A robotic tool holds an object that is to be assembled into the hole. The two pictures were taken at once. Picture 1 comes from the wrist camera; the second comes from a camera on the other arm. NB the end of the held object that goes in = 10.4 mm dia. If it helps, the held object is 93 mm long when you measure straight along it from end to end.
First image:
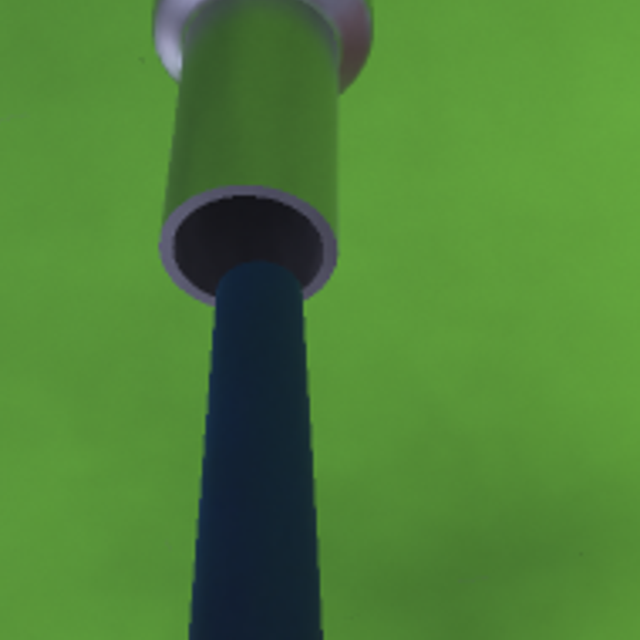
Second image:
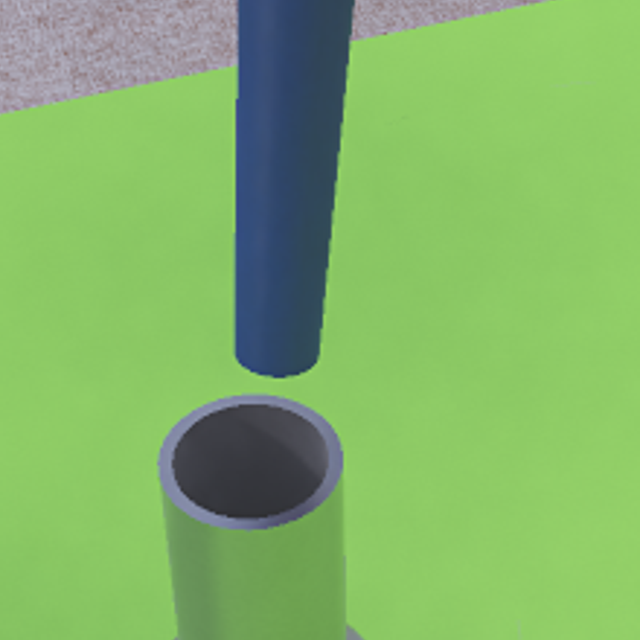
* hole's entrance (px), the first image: (248, 251)
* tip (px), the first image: (259, 296)
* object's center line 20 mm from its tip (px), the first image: (258, 439)
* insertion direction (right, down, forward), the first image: [0.08, -0.81, 0.59]
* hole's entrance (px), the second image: (250, 460)
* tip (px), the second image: (276, 351)
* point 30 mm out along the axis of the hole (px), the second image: (234, 227)
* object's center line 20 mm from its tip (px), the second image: (286, 172)
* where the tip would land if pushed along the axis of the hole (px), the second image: (280, 430)
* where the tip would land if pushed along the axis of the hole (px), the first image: (263, 218)
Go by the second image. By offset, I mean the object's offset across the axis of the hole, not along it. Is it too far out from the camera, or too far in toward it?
Too far out from the camera, 3.8 mm.
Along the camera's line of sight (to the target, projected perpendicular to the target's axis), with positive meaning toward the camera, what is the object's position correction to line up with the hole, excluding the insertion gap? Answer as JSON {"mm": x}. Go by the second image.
{"mm": 3.8}
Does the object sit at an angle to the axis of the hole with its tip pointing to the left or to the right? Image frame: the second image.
left
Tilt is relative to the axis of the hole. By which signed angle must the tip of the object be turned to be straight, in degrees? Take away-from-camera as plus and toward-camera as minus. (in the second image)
+7°
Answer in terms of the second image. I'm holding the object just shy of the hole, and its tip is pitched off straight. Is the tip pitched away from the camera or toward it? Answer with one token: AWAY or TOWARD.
TOWARD
